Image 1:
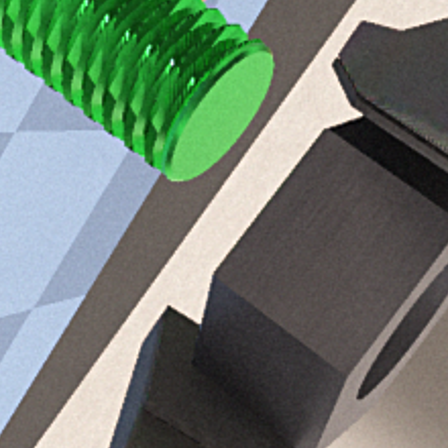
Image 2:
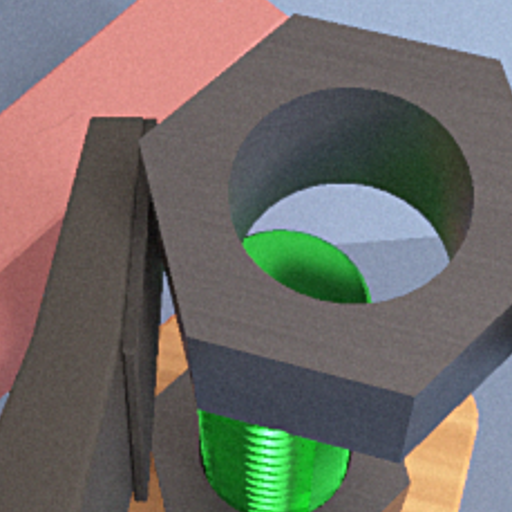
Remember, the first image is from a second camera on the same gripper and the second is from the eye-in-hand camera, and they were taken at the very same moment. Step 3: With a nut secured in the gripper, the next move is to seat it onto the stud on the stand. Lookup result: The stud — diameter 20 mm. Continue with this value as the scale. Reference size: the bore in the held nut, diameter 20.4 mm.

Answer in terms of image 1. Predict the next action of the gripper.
Shift the nut 0.60 cm toward the top of the picture and 0.29 cm away from the viewer. Then push it straight on.
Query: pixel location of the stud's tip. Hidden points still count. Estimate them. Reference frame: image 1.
(223, 117)
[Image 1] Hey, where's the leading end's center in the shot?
(290, 234)
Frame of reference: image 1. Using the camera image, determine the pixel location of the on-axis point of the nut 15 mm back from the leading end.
(399, 313)
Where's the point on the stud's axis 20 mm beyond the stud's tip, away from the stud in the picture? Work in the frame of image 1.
(358, 218)
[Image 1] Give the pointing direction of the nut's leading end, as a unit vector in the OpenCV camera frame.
[-0.78, -0.58, 0.25]
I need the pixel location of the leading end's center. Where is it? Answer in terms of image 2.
(343, 279)
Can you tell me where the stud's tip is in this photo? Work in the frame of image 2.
(281, 308)
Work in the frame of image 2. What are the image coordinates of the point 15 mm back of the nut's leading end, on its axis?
(349, 203)
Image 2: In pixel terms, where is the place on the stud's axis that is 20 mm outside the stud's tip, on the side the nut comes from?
(285, 220)
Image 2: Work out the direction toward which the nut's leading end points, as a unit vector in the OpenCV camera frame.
[0.02, 0.45, 0.89]
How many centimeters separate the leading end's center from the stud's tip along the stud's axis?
1.56 cm
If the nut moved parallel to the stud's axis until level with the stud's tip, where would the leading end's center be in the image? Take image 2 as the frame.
(334, 343)
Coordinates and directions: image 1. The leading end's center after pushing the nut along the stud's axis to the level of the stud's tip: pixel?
(185, 153)
